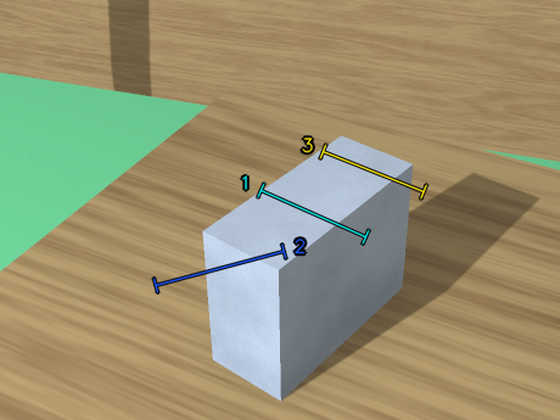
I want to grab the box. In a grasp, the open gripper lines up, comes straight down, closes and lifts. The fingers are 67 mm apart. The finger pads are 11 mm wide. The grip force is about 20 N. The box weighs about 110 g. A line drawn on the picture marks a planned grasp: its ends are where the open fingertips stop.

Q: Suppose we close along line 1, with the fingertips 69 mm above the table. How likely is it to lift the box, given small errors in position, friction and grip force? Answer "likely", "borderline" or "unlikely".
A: likely
